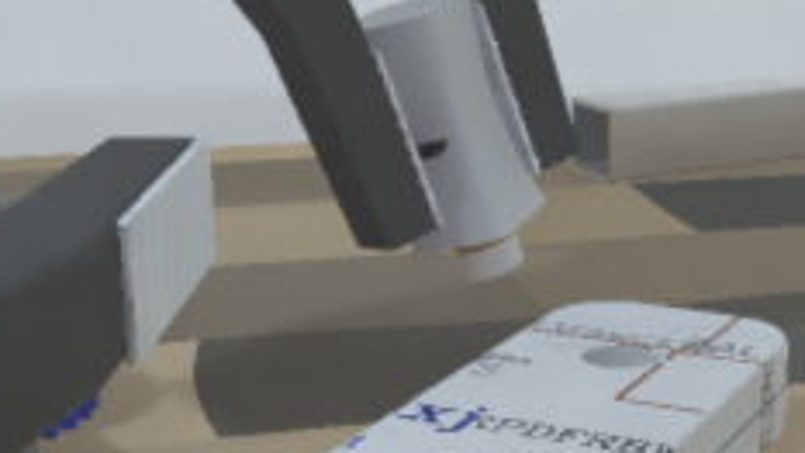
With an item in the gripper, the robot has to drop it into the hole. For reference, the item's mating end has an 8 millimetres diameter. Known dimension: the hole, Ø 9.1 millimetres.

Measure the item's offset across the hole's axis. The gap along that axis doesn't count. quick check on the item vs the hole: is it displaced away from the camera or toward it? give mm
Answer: away from the camera, 22.5 mm

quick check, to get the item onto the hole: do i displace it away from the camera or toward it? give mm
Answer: toward the camera, 22.5 mm

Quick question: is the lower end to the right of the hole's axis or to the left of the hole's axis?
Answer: Left

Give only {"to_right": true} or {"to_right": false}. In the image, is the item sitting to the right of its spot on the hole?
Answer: {"to_right": false}

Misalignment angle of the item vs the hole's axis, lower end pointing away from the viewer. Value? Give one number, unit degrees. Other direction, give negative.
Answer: 3

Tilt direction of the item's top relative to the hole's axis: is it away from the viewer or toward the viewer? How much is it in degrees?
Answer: Toward, 3°

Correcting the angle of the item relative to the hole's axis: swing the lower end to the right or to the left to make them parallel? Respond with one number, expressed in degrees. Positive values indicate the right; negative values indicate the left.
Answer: -19

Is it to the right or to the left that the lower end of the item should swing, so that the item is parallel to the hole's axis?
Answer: Left

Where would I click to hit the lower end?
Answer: [494, 268]

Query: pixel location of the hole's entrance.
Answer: [620, 355]

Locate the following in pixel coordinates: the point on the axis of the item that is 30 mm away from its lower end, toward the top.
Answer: [416, 52]

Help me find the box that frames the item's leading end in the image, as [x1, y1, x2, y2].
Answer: [465, 254, 523, 281]

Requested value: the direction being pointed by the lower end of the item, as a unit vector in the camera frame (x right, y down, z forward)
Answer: [0.31, 0.91, 0.27]

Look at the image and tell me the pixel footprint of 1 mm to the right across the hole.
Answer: 8.4

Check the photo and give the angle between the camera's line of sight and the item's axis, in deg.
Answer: 73°

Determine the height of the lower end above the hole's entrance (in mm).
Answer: 4.3 mm

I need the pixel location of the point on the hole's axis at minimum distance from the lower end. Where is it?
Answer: [620, 320]

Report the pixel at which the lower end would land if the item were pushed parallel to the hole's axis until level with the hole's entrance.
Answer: [494, 300]

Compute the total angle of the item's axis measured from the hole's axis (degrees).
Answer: 19°
